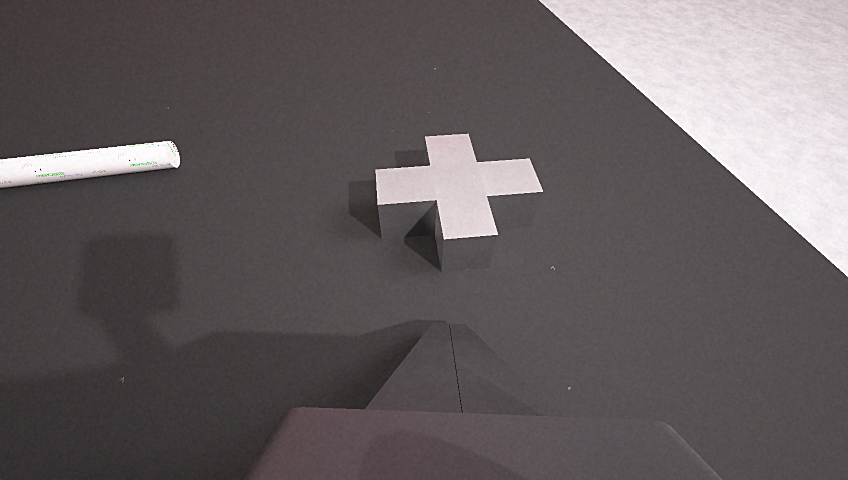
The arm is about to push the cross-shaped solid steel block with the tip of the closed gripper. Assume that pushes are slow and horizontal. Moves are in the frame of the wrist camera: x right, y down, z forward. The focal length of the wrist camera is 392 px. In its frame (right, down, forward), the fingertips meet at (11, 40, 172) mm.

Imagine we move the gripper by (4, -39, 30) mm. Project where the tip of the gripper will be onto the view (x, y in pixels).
(453, 241)

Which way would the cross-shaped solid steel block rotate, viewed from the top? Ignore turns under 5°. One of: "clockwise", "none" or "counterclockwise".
none

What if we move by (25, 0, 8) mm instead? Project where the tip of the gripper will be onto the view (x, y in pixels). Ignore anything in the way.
(502, 326)

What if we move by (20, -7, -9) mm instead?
(497, 320)

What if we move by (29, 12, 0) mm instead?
(514, 358)

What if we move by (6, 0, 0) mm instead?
(461, 331)

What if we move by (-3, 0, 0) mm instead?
(442, 331)

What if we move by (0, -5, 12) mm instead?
(447, 315)
